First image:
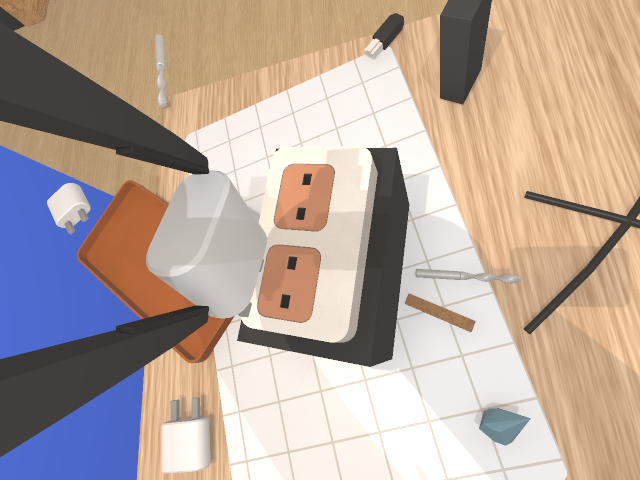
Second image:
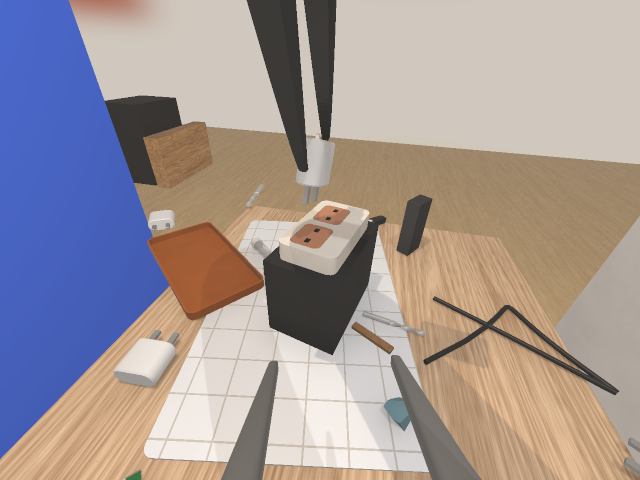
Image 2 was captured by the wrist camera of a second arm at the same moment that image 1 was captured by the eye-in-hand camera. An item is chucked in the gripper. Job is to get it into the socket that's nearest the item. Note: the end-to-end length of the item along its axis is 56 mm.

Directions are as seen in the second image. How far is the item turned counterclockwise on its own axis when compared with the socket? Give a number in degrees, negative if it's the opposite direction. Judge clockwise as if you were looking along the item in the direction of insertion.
+5
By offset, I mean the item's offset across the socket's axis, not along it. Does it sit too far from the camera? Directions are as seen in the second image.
No.
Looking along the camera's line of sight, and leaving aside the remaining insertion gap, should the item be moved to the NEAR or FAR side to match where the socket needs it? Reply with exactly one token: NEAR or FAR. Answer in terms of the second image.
FAR
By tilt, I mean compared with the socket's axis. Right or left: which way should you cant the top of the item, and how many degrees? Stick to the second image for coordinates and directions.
Left, 8 degrees
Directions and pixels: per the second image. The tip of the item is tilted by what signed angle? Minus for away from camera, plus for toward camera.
+15°
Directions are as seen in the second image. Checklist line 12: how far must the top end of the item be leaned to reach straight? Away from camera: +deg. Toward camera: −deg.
-15°
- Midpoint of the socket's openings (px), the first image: (288, 282)
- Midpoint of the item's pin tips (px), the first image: (253, 287)
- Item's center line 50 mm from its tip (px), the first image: (196, 226)
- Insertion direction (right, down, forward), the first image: [0.30, 0.26, 0.92]
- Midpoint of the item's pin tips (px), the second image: (309, 202)
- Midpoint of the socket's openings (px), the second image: (312, 235)
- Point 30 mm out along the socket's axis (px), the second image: (312, 209)
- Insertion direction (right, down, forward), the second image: [-0.03, 0.83, 0.56]
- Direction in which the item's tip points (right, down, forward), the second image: [-0.16, 0.94, 0.31]
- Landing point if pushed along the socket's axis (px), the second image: (309, 239)
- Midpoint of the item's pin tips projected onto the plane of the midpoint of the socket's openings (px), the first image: (287, 297)
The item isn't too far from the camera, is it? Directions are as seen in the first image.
No, it isn't.
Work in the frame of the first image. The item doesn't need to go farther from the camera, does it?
Yes, it does.
